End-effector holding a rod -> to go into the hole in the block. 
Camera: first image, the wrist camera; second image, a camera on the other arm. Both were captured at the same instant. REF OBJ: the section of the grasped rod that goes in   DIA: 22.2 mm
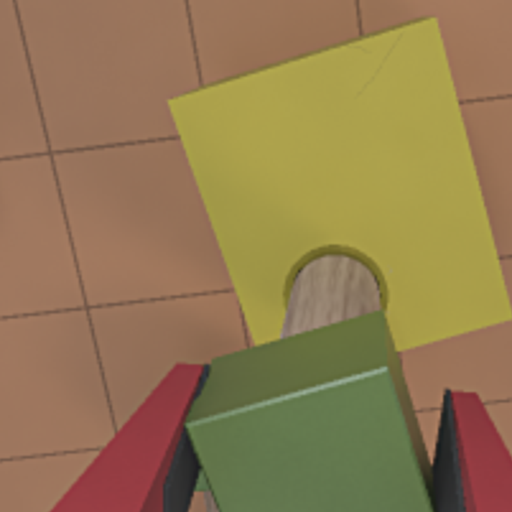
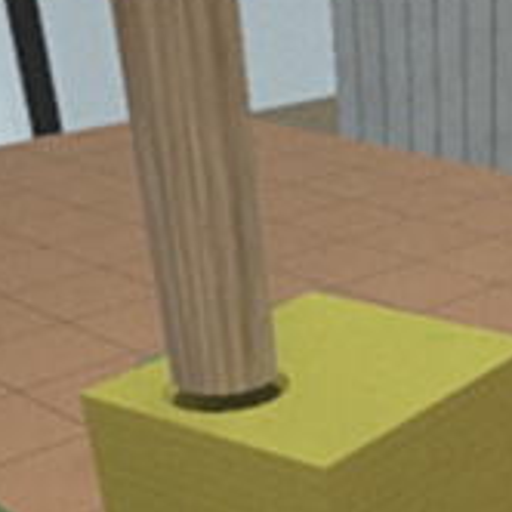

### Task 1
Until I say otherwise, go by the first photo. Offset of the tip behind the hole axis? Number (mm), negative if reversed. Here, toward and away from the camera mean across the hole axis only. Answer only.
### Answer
-0.2
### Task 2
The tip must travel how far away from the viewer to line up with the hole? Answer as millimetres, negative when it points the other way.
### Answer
0.2
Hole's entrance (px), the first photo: x=335, y=296
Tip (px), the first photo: x=335, y=298
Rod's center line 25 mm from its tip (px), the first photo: x=332, y=327
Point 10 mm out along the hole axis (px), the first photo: x=334, y=307
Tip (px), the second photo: x=225, y=373
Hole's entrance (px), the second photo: x=225, y=387
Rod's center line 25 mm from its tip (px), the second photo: x=208, y=251
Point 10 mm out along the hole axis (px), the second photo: x=219, y=340
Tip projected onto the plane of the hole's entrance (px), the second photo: x=226, y=386
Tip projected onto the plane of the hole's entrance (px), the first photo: x=335, y=295
